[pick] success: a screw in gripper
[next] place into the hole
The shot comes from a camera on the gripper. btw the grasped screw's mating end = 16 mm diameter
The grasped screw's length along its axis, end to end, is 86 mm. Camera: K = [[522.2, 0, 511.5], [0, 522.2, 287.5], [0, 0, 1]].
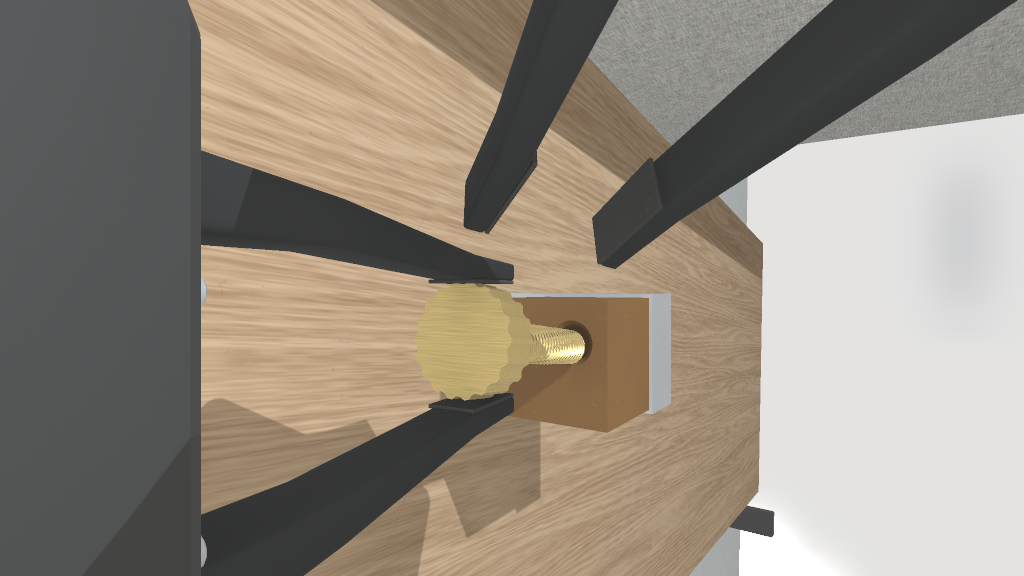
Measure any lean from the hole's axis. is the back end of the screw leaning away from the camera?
no

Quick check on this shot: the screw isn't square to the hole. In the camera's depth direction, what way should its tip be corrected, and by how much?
Toward the camera, 5°

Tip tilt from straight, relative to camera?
5° away from the camera.

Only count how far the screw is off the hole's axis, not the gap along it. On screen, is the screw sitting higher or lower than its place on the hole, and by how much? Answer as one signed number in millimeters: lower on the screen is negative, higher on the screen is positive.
-2 mm

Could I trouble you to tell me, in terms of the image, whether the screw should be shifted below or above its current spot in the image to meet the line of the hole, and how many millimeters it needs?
Above, 2 mm

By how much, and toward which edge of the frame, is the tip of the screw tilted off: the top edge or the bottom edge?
6° toward the bottom edge

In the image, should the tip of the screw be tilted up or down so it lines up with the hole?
up
